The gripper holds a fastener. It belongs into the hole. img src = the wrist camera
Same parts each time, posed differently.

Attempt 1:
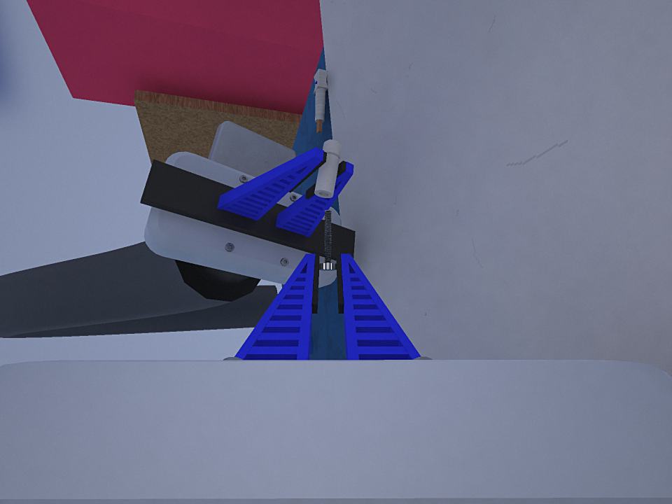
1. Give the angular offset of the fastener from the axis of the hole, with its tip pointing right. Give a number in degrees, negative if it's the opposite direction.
-10
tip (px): (327, 210)
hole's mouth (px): (323, 194)

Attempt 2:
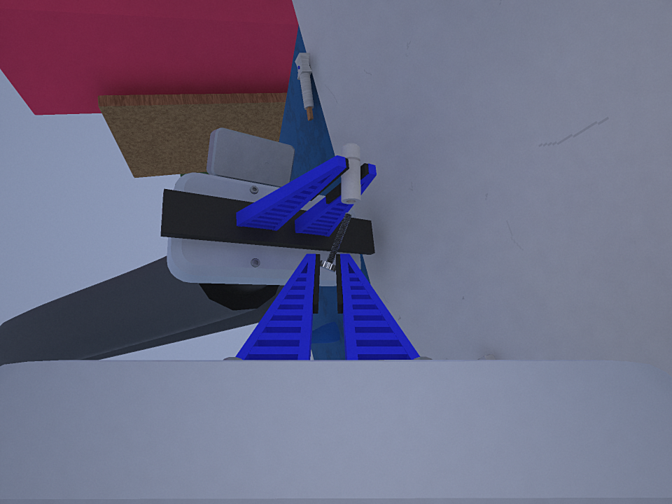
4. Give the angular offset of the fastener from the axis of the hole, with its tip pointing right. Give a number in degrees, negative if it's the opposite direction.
21
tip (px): (348, 213)
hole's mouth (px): (351, 201)

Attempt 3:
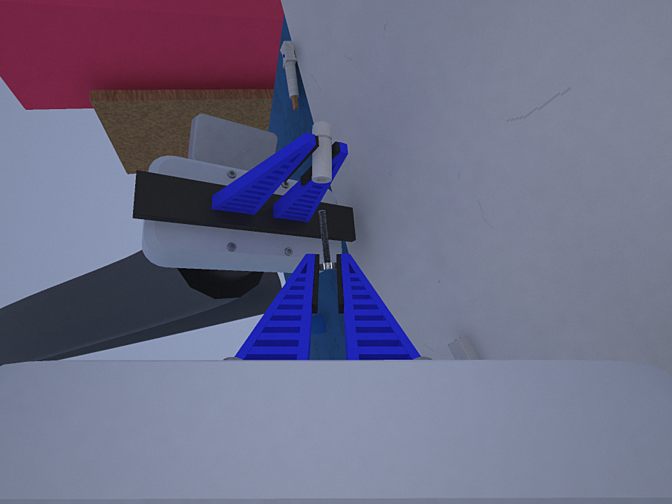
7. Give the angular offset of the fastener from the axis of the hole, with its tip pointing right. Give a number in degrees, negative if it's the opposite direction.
-6
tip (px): (321, 211)
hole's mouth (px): (321, 180)

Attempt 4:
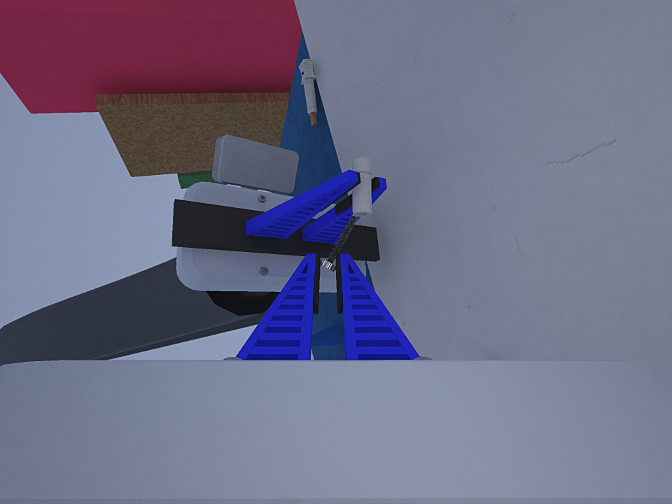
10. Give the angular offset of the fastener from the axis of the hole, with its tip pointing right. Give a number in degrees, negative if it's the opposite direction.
29
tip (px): (354, 216)
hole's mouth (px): (362, 214)

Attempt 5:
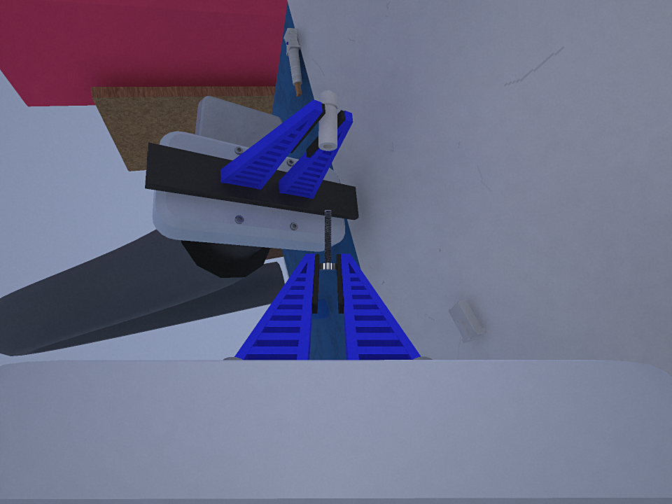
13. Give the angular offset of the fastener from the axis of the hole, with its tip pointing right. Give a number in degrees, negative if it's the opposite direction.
0
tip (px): (327, 210)
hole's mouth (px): (328, 146)

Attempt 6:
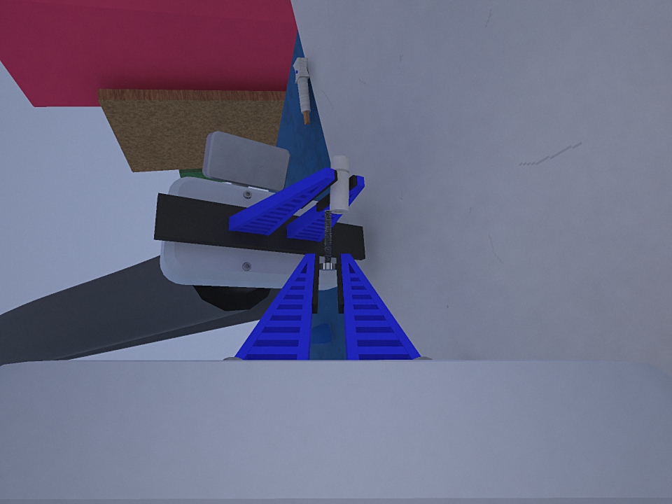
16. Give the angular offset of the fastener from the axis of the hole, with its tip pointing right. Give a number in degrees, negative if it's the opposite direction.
-1
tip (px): (327, 210)
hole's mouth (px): (339, 211)

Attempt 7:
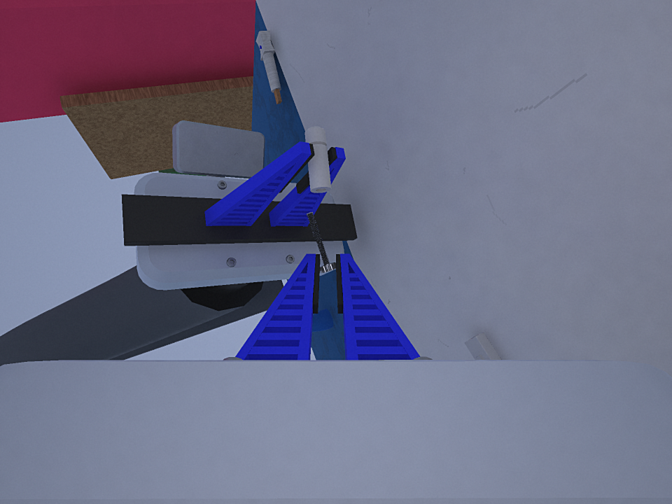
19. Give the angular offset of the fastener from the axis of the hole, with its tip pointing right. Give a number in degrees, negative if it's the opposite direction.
-13
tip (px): (309, 213)
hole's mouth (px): (320, 190)

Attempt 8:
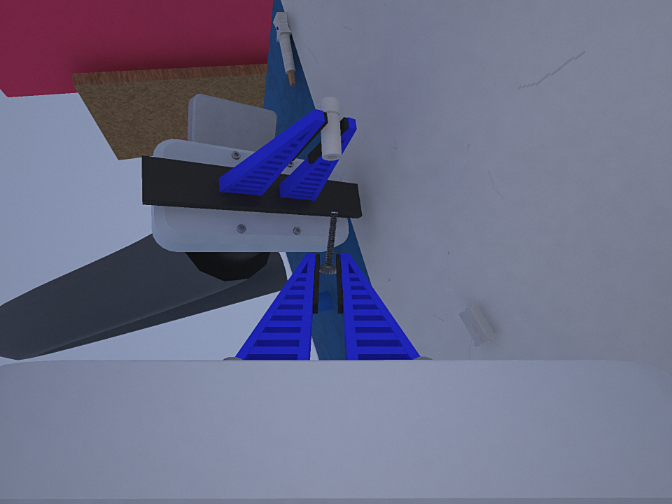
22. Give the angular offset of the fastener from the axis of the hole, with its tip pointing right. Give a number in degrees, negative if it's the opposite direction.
9
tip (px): (334, 211)
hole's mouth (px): (331, 157)
